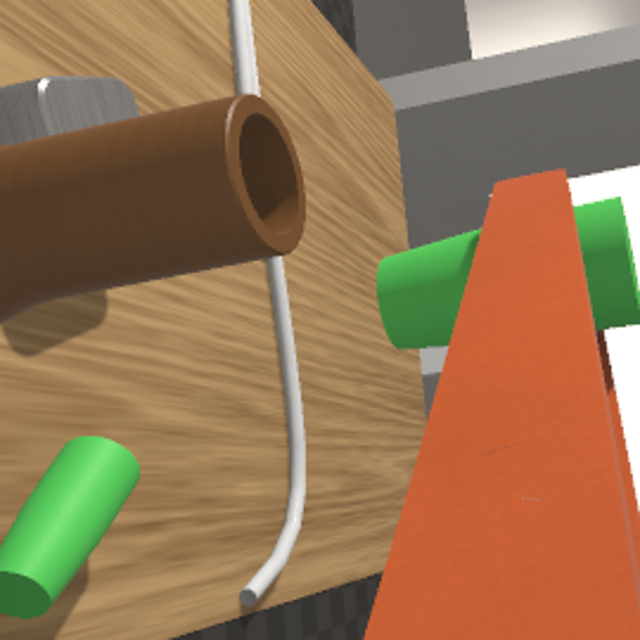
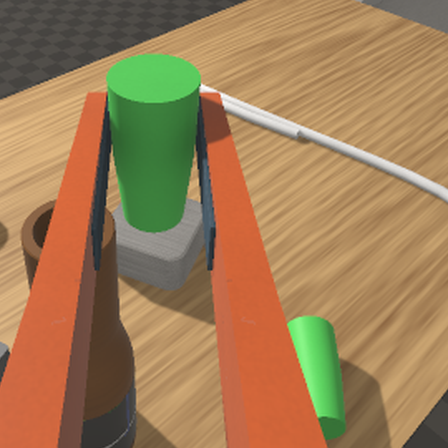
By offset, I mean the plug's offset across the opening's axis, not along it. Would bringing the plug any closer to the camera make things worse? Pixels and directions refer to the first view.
No

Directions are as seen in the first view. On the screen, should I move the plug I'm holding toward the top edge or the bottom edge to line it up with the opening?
top
